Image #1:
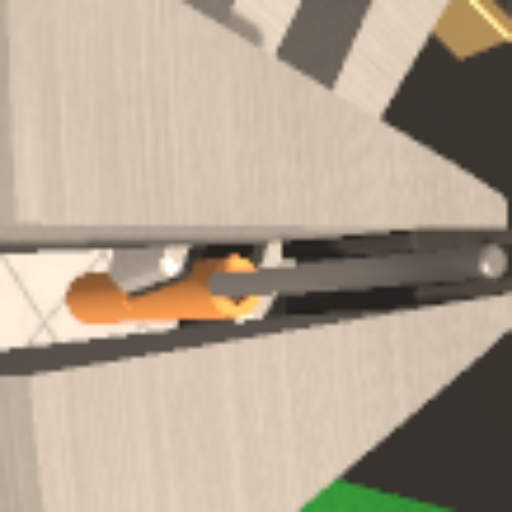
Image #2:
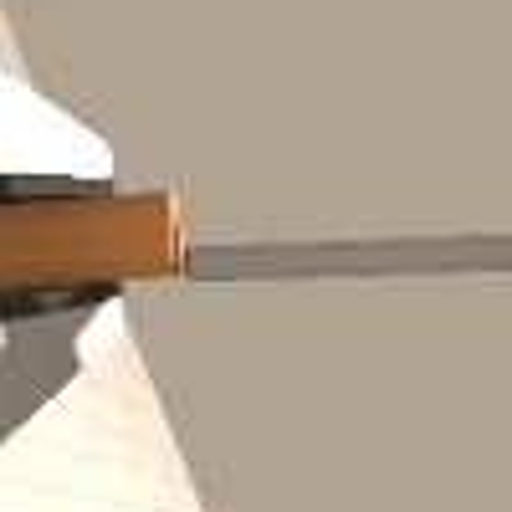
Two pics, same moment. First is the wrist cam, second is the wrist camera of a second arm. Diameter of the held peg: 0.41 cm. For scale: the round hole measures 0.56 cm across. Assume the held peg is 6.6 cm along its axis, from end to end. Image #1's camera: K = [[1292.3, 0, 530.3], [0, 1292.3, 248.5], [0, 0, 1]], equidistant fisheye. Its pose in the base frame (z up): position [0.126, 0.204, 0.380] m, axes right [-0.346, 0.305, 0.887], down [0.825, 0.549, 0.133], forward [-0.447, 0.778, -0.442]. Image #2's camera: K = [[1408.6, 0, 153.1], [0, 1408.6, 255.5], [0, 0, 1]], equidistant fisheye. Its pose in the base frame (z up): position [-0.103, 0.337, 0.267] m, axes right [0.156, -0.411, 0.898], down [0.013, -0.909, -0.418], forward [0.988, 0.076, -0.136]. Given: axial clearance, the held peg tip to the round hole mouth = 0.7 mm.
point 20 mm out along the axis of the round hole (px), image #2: x=349, y=219
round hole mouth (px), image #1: x=236, y=287
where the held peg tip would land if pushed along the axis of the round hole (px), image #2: x=179, y=264
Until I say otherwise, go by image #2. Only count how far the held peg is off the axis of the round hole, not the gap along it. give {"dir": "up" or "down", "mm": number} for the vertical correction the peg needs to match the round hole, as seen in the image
{"dir": "up", "mm": 3.6}
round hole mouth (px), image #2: x=175, y=233
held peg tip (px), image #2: x=185, y=264
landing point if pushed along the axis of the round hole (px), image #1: x=214, y=286
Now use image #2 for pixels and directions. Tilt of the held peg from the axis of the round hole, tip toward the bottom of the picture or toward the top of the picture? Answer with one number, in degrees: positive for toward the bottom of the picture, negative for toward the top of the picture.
-2
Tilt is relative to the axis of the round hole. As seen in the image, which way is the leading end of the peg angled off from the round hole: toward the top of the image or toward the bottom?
top
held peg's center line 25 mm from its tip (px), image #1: x=304, y=278
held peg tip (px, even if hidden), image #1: x=216, y=285
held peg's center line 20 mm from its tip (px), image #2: x=359, y=258
